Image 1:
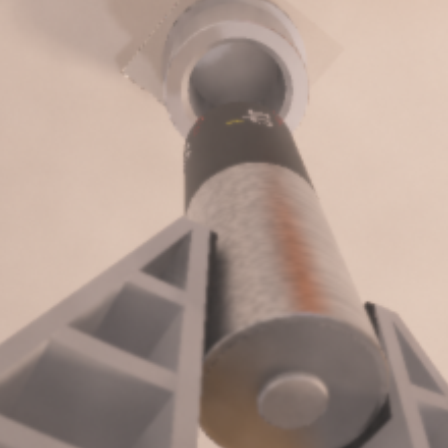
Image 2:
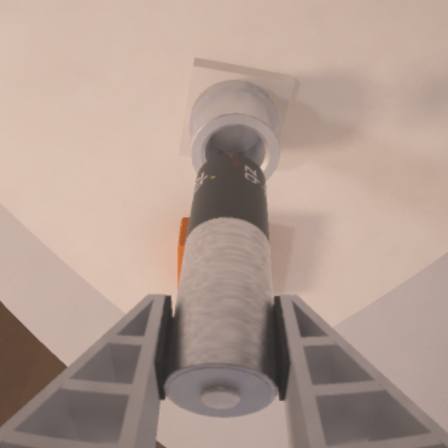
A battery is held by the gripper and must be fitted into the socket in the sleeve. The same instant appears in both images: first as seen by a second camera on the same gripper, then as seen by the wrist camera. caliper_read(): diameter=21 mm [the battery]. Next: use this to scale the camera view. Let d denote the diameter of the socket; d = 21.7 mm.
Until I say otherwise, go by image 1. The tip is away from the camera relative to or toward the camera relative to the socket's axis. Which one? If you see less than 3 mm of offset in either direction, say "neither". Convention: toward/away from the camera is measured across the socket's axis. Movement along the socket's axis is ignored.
Away
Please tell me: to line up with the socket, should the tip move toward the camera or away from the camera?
Toward
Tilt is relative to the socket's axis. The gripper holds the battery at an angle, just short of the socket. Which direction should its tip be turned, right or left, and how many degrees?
Right, 2.3 degrees
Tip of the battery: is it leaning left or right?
Left.
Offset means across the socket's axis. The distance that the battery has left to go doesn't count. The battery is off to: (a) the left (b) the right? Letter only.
a
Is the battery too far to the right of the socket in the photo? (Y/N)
N
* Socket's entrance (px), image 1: [237, 92]
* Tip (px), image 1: [239, 153]
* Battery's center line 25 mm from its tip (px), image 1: [251, 211]
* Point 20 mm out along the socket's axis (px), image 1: [240, 121]
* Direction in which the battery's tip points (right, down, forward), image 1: [-0.13, -0.27, 0.95]
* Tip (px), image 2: [230, 183]
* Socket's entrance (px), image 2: [235, 155]
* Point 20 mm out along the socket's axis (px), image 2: [236, 185]
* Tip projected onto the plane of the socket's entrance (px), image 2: [230, 144]
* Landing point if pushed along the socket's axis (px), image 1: [235, 112]
